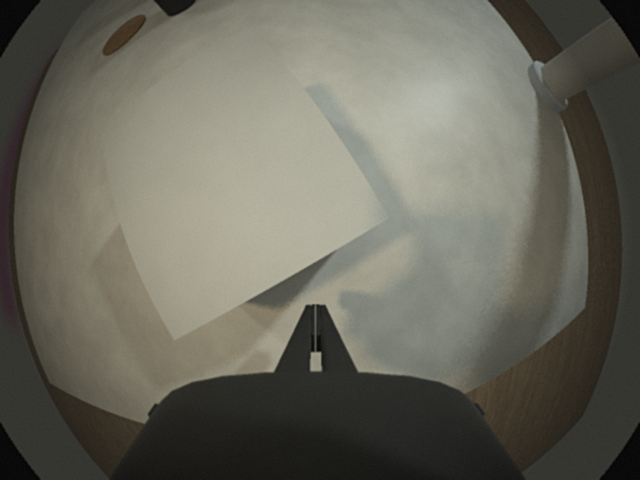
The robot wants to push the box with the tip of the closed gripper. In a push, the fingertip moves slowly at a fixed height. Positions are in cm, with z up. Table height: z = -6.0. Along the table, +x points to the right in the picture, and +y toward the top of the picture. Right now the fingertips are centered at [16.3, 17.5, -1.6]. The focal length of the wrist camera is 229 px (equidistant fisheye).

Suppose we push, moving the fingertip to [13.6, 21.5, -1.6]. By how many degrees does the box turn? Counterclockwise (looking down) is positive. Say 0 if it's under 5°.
0
